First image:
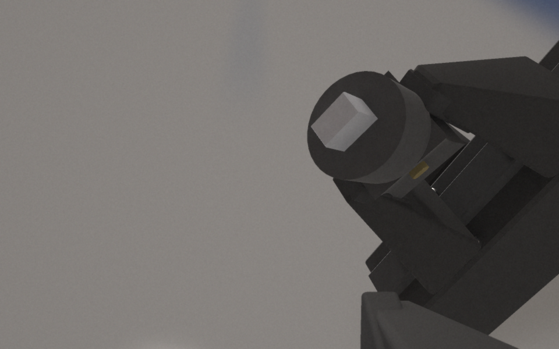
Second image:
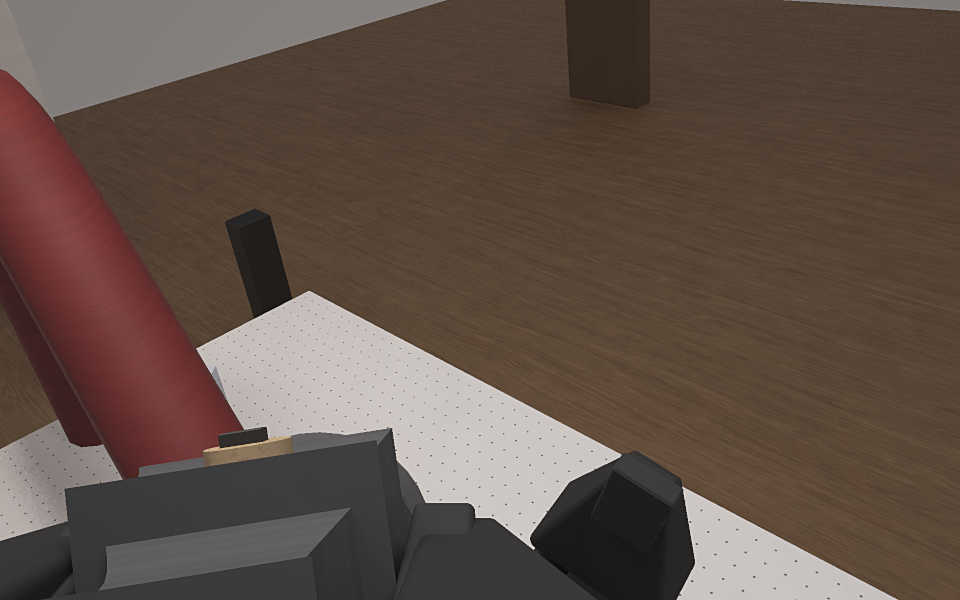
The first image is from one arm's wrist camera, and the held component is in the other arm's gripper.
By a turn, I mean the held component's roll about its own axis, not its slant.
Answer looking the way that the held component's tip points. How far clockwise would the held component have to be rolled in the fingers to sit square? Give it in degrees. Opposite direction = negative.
7.9
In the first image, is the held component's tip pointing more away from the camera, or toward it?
toward
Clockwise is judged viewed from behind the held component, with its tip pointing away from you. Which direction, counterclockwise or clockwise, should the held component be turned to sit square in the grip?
clockwise
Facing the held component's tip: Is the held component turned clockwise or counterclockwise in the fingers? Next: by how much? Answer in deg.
7.9° clockwise
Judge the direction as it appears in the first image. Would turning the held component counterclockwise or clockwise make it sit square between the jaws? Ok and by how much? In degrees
7.9° counterclockwise
